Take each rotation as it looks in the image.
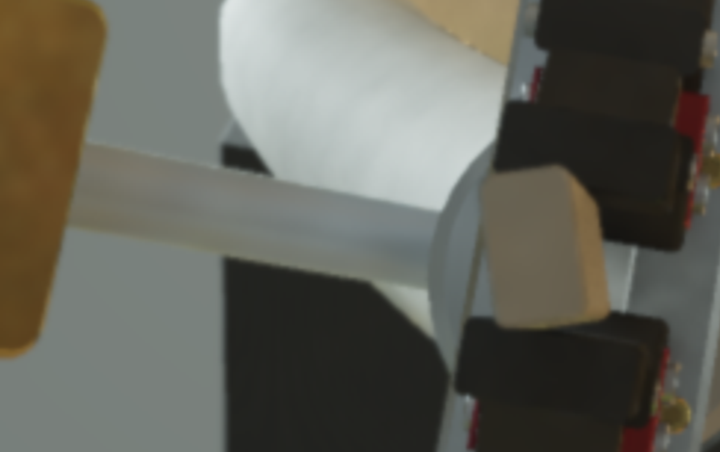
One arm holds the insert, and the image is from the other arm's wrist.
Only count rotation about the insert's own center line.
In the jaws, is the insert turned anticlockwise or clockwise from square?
anticlockwise

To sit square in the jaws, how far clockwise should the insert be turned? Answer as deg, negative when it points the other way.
18
